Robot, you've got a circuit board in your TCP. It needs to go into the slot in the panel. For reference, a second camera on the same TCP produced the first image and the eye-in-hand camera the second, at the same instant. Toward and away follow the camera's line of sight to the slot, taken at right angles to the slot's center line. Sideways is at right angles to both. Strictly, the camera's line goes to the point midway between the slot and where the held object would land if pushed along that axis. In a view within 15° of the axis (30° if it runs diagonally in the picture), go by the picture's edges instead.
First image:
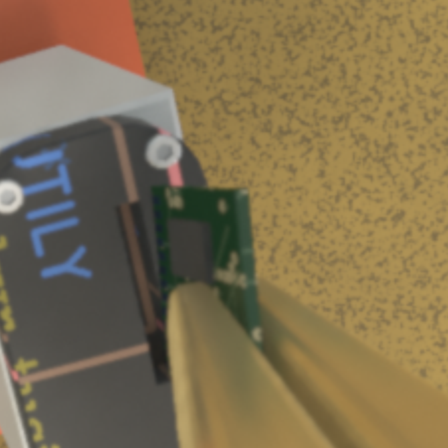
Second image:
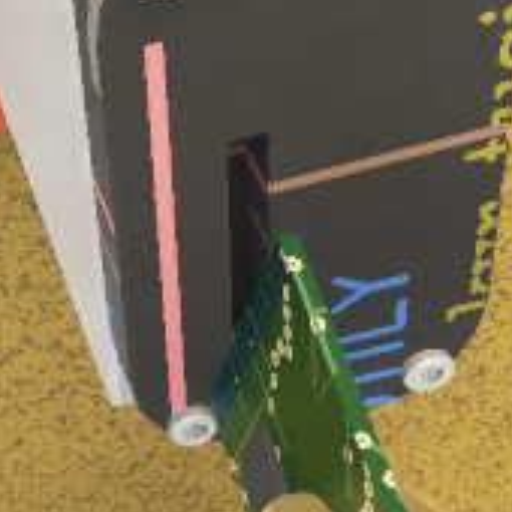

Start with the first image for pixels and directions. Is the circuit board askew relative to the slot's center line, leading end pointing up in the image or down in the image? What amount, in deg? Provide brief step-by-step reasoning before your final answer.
Leading end at [164, 279]
30 mm back along its center line: [243, 304]
If it were straight, that would be at [251, 357]
The difference has a component of 51.3 px up in the image
At about 8.07 px/mm, that's 51.3 / 8.07 = 6.4 mm
Its rear end leans asin(6.4 / 30) = 12° that way, so its leading end points down in the image
Answer: 12° down
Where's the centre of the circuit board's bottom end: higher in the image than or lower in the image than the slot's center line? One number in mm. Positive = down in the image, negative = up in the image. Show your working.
Leading end at [164, 279], slot at [148, 294]
Gap along the axis ≈ 4.2 mm
Pushed straight in, it lands at [155, 270]
Its miss has a component of 23.7 px up in the image
Scale that way ≈ 6.44 px/mm
Offset = 23.7 / 6.44 = 3.7 mm
Answer: -3.7
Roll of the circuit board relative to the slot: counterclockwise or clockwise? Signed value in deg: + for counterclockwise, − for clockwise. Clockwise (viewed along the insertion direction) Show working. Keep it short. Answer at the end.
Across its leading end, its midline runs from [155, 185] to [173, 372]
Matched to the slot, that would run from [138, 188] to [190, 369]
So it's rolled about 10° clockwise
Answer: -10
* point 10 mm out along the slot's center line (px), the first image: [172, 317]
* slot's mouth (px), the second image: [250, 260]
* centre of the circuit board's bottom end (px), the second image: [247, 321]
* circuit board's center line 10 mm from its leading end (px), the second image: [282, 415]
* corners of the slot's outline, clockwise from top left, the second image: [227, 145], [269, 134], [270, 360], [234, 369]
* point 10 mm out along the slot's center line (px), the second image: [287, 337]
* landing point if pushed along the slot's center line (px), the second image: [233, 290]
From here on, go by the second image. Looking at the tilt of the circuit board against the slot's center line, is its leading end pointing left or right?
right
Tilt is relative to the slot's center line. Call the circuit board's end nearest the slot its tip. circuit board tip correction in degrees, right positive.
-4
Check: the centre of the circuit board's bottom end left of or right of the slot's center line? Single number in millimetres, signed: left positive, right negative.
2.5
